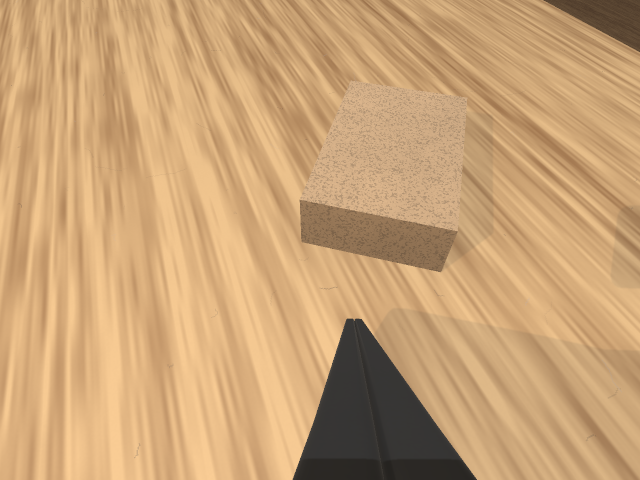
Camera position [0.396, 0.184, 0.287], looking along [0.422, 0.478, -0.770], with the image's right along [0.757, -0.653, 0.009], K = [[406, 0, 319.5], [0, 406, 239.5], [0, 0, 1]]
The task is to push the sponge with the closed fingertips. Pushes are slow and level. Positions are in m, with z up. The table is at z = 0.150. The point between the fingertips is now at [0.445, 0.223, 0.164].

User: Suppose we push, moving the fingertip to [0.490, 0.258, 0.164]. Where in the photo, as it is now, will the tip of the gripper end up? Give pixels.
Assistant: [371, 211]

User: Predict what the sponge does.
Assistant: It slides along with almost no turn.
